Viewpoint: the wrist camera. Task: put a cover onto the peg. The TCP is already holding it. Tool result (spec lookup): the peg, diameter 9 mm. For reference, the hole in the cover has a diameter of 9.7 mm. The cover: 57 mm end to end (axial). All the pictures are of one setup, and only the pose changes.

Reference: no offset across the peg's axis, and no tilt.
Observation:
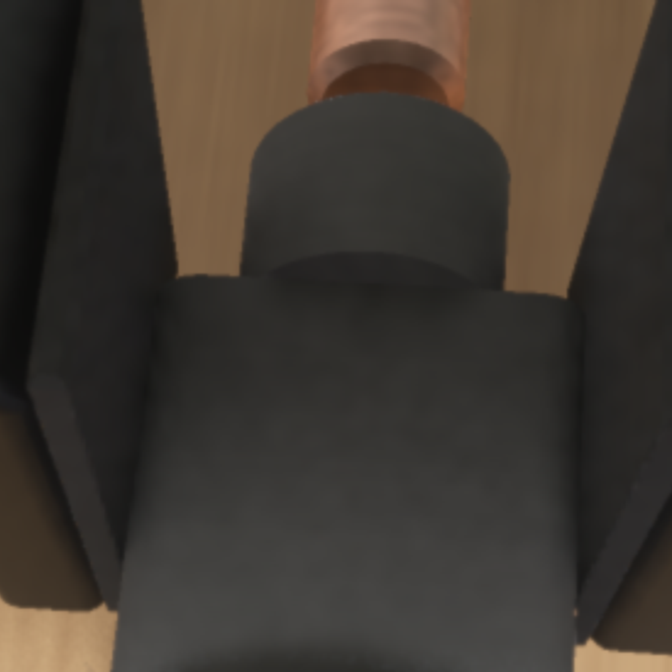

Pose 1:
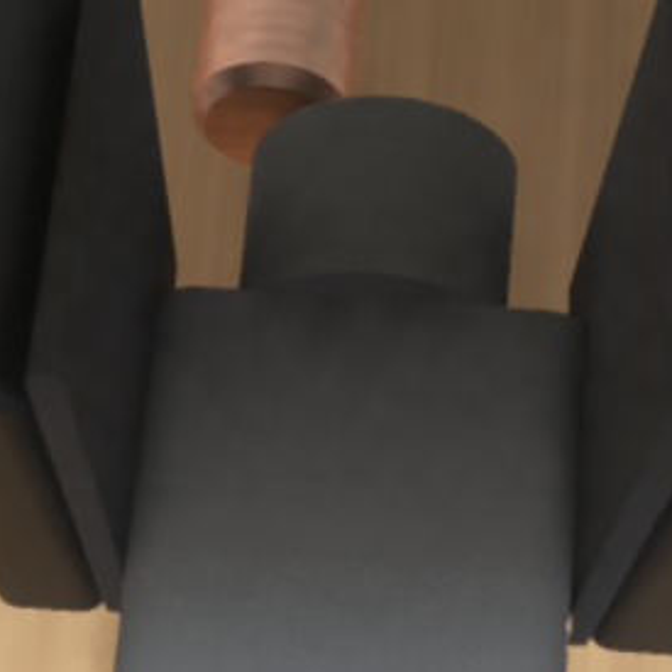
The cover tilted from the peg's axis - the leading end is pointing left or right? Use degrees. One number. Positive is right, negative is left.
0

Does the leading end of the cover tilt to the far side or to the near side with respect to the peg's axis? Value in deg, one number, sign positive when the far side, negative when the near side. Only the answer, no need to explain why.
-4

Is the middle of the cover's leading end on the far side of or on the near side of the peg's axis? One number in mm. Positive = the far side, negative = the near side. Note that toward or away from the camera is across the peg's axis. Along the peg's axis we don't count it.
-0.2

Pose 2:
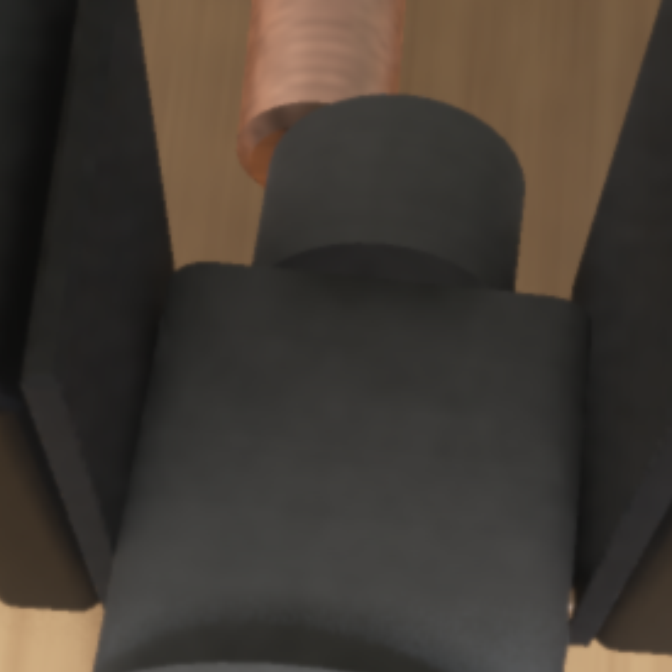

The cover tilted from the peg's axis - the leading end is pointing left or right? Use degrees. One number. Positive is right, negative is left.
+3

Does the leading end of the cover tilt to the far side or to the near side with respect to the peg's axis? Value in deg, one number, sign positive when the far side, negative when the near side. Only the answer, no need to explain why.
+5

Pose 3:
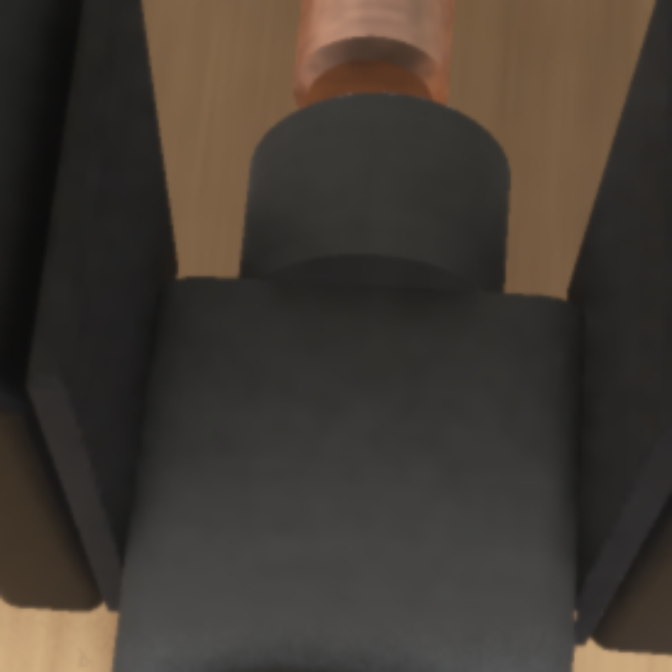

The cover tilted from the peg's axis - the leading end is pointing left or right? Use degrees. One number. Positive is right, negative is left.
0

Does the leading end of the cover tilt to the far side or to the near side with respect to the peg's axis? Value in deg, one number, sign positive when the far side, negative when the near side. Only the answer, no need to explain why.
0

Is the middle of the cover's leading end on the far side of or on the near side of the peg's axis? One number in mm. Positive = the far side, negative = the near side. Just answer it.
-1.2

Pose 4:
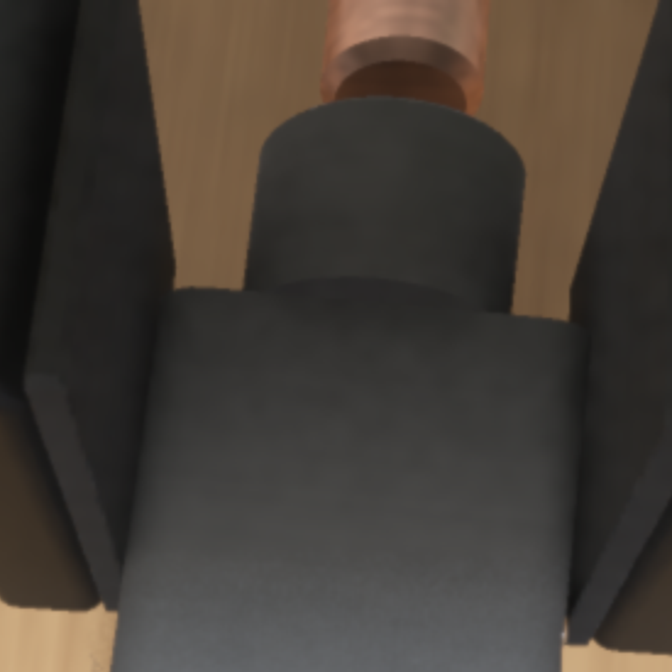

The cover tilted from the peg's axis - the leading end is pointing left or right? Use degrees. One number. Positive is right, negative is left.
+1

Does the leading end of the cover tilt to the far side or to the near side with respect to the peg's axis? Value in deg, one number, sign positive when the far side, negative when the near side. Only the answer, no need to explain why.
-5

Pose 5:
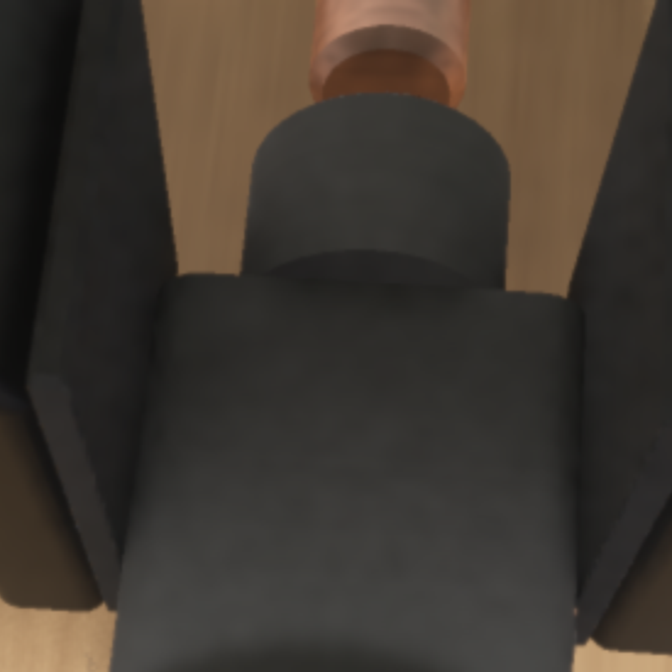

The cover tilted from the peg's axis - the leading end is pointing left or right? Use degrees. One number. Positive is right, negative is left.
0

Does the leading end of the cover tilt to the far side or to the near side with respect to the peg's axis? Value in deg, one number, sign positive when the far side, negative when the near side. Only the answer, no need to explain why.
0

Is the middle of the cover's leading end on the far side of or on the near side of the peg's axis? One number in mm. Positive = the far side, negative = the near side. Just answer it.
+0.1
